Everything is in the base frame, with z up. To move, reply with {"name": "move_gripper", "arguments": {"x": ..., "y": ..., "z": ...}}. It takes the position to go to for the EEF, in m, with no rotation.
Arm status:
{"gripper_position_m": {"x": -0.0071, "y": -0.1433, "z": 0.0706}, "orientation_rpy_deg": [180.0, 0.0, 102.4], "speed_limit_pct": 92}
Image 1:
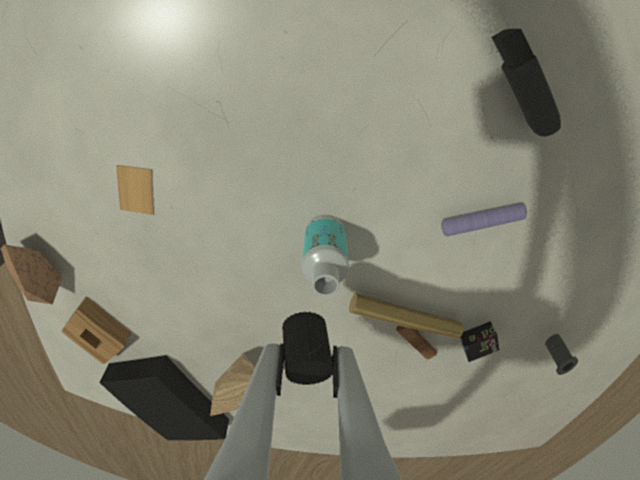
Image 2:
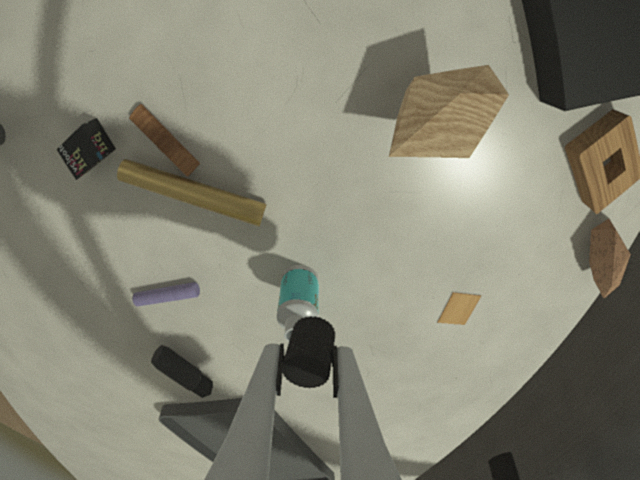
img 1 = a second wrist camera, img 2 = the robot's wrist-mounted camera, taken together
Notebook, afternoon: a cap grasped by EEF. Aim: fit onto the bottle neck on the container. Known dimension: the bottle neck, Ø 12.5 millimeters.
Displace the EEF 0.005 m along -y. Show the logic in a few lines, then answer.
Now at {"x": -0.0071, "y": -0.1433, "z": 0.0706}
Move by {"x": 0.0000, "y": -0.0050, "z": 0.0000}
x: -0.0071 + 0.0000 = -0.0071
y: -0.1433 - 0.0050 = -0.1483
z: 0.0706 + 0.0000 = 0.0706
Answer: {"name": "move_gripper", "arguments": {"x": -0.0071, "y": -0.1483, "z": 0.0706}}
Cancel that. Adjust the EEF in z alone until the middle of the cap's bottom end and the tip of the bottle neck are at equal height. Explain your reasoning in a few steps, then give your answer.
Now at {"x": -0.0071, "y": -0.1433, "z": 0.0706}
Move by {"x": 0.0000, "y": 0.0000, "z": -0.0108}
x: -0.0071 + 0.0000 = -0.0071
y: -0.1433 + 0.0000 = -0.1433
z: 0.0706 - 0.0108 = 0.0598
Answer: {"name": "move_gripper", "arguments": {"x": -0.0071, "y": -0.1433, "z": 0.0598}}
